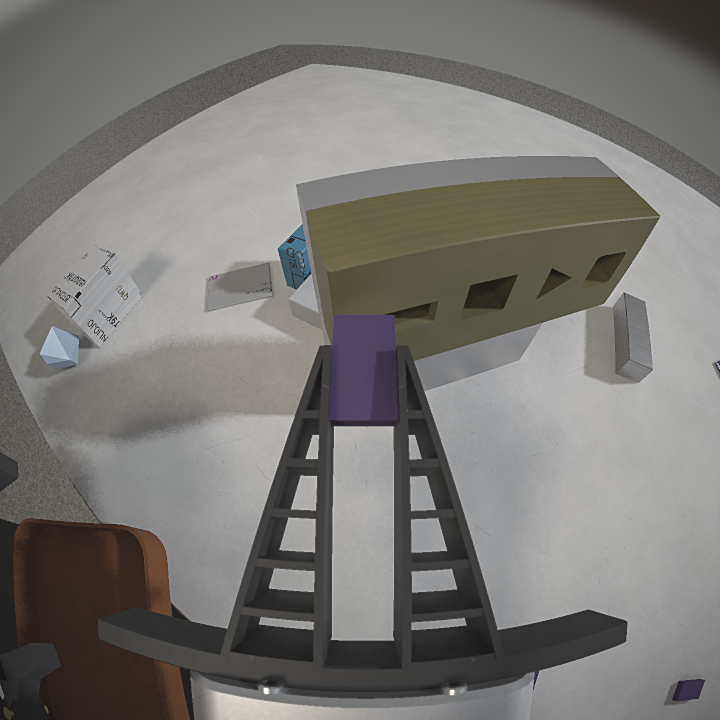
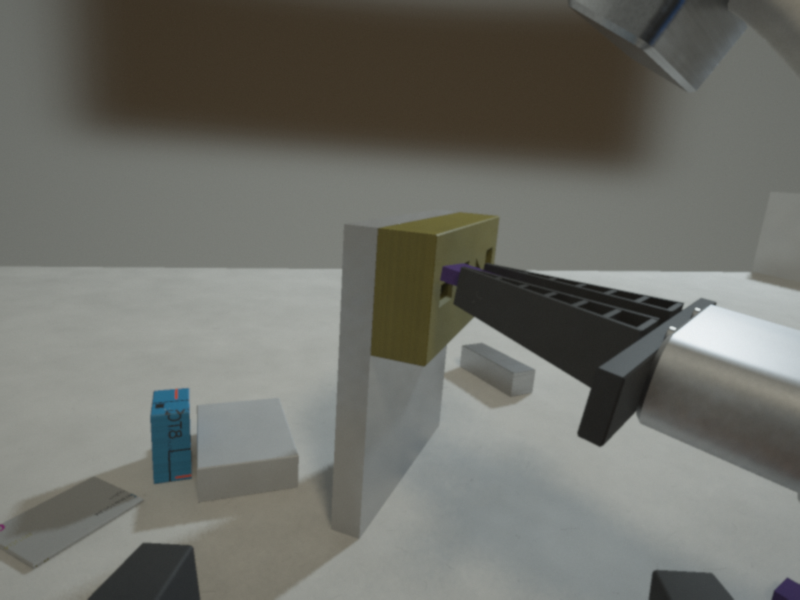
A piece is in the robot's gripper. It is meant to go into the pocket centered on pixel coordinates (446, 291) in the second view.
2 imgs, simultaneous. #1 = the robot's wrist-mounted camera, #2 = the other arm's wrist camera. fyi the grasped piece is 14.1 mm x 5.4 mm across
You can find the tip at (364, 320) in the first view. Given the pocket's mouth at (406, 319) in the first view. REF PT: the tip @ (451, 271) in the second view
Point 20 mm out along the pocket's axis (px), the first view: (435, 379)
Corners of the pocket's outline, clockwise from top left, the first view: (381, 318), (433, 305), (430, 319), (380, 332)
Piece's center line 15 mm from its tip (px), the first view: (363, 379)
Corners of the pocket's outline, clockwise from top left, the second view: (441, 287), (452, 281), (450, 296), (440, 303)
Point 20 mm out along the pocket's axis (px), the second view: (494, 299)
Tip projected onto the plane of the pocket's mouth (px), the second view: (438, 269)
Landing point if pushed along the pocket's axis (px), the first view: (357, 305)

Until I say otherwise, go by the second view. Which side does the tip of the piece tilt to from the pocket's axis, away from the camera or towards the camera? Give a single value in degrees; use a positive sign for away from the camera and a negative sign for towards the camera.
+16.1

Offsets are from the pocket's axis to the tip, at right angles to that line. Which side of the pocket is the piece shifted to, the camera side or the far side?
The camera side, 16.1 mm.

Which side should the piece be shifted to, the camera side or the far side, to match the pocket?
The far side, 16.1 mm.

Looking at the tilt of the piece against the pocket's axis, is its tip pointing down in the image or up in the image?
Up

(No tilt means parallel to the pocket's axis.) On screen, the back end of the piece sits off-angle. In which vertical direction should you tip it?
Up

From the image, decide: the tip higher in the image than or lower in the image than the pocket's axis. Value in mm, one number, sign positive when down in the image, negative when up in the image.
-8.3

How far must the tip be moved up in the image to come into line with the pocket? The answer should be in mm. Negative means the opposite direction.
-8.3
